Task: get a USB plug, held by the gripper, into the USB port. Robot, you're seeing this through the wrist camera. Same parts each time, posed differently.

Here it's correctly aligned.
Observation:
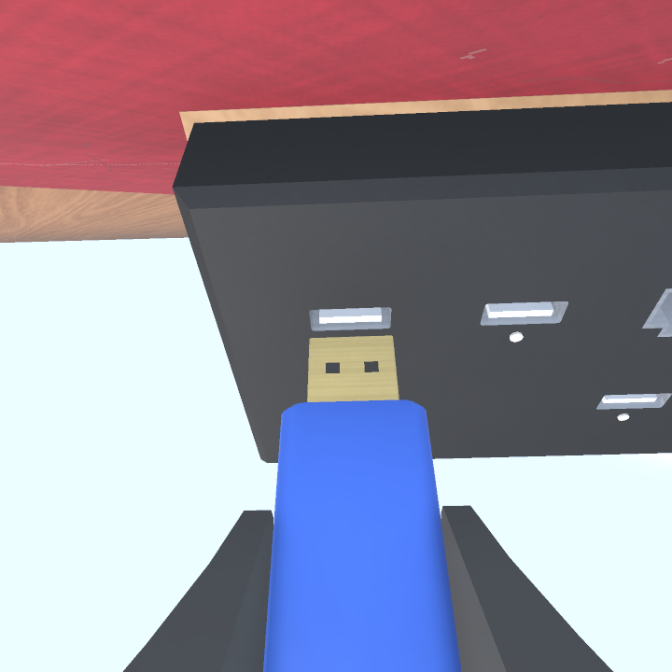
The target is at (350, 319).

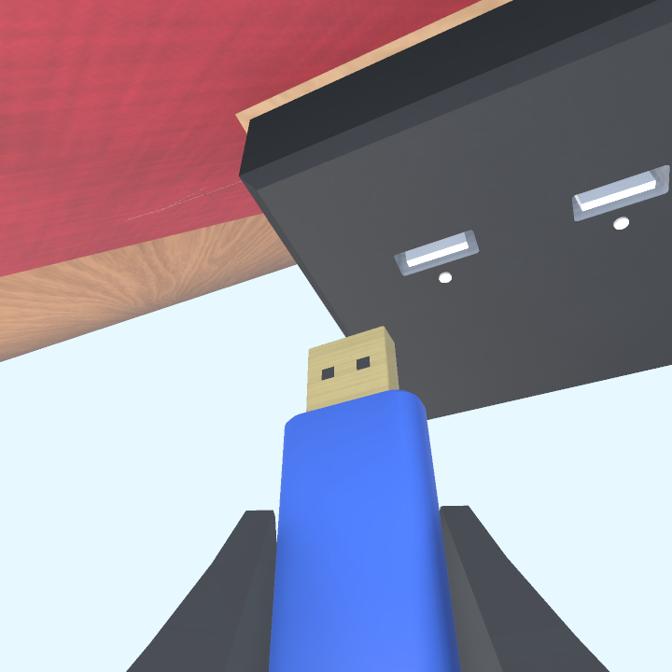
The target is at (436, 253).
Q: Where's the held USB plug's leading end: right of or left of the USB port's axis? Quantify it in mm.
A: 14.2 mm left

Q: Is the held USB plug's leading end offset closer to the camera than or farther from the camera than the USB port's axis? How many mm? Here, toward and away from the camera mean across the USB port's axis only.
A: 3.8 mm farther
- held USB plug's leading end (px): (351, 345)
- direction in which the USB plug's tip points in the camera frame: [-0.01, -0.76, 0.65]

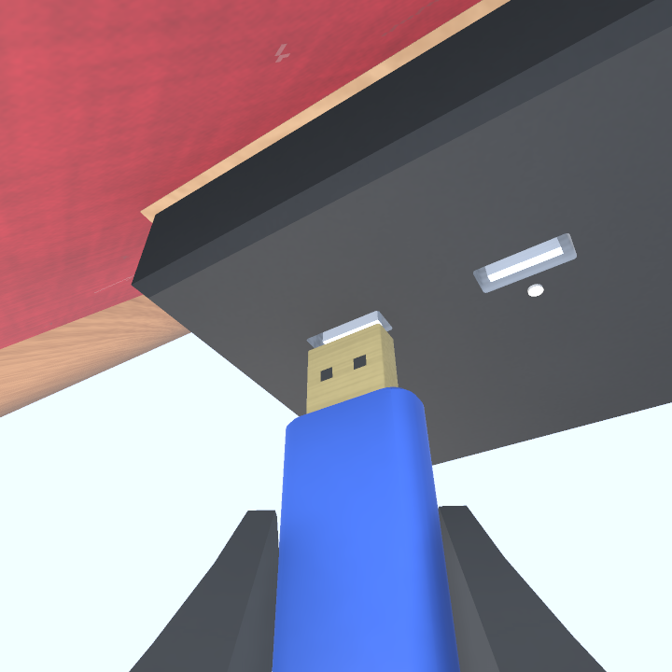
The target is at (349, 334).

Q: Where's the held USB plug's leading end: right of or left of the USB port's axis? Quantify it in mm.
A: 0.1 mm right

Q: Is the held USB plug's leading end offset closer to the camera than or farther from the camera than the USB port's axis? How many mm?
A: 0.1 mm closer
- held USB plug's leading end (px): (350, 344)
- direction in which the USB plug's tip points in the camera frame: [-0.01, -0.77, 0.64]

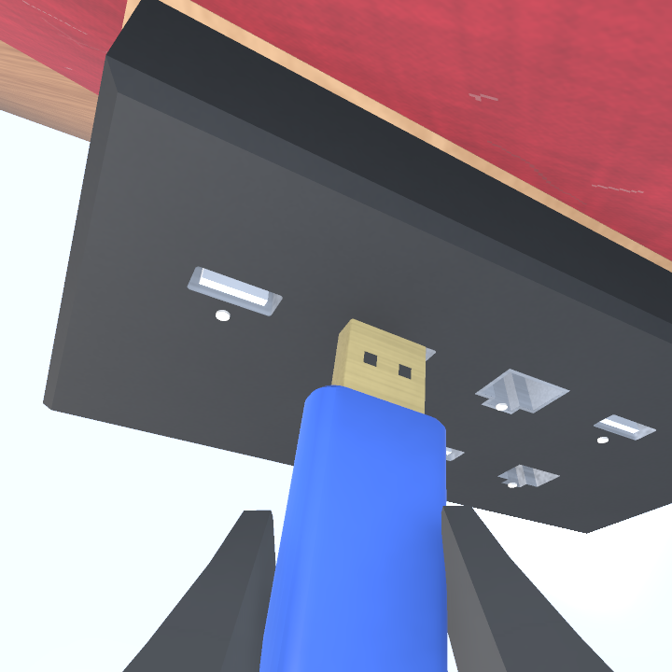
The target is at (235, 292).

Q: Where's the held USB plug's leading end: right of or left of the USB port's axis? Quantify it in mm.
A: 21.0 mm right

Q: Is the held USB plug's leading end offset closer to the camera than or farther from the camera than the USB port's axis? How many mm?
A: 5.0 mm farther
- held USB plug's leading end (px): (382, 339)
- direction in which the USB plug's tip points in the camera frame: [0.12, -0.79, 0.60]

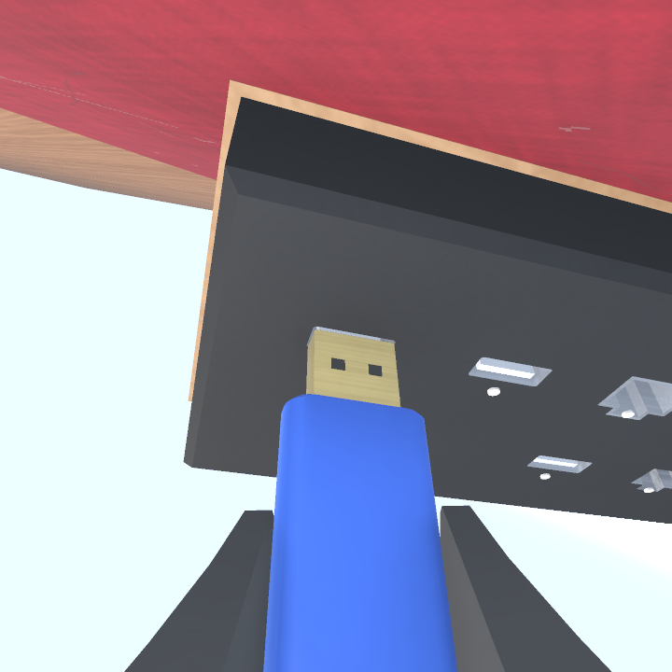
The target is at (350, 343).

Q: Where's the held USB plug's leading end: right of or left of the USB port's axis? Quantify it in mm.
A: 0.0 mm

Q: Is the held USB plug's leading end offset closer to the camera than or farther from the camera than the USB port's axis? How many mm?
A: 0.0 mm
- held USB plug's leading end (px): (350, 344)
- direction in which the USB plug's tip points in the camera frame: [-0.01, -0.77, 0.64]

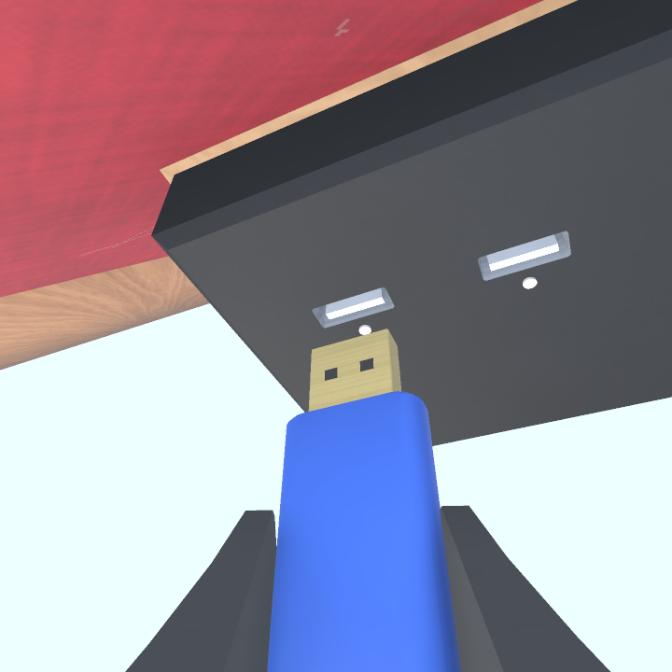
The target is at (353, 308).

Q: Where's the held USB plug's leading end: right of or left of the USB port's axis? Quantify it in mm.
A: 0.0 mm

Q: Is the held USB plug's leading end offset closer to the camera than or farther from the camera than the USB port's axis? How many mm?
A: 0.1 mm farther
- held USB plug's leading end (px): (354, 347)
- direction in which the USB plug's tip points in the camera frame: [0.01, -0.75, 0.66]

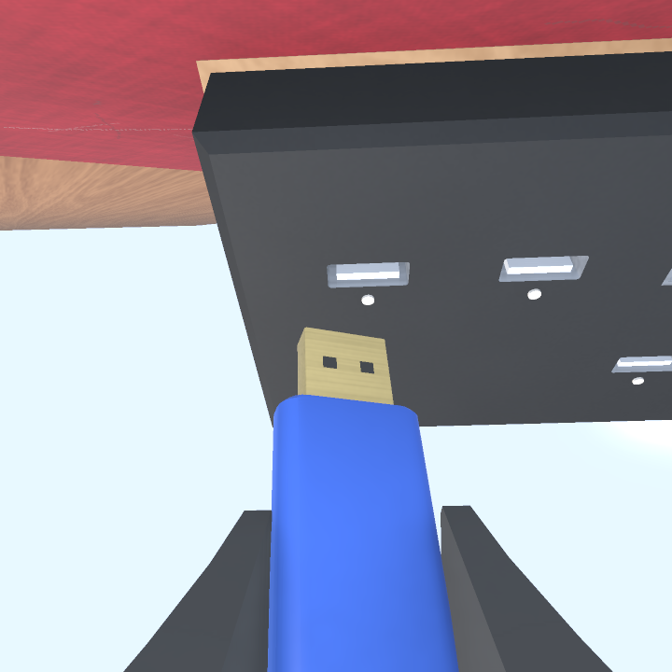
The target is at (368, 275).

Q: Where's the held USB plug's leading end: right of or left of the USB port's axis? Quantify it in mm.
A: 4.4 mm left

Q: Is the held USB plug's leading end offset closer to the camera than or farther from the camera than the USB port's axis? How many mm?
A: 3.3 mm farther
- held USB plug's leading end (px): (341, 341)
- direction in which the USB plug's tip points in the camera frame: [-0.05, -0.79, 0.62]

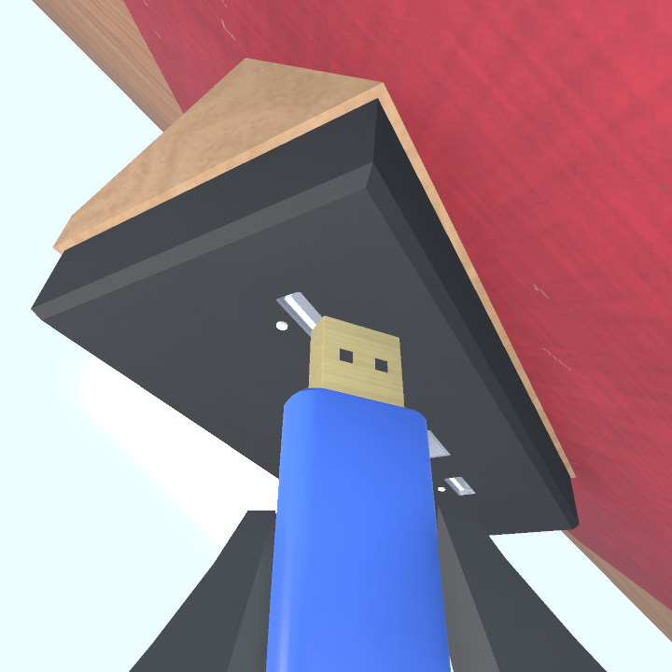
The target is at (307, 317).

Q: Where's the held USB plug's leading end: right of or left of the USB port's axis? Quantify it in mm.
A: 7.8 mm right

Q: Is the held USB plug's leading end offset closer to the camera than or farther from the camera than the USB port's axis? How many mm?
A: 11.6 mm closer
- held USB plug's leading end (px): (355, 333)
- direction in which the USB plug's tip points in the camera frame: [0.01, -0.83, 0.56]
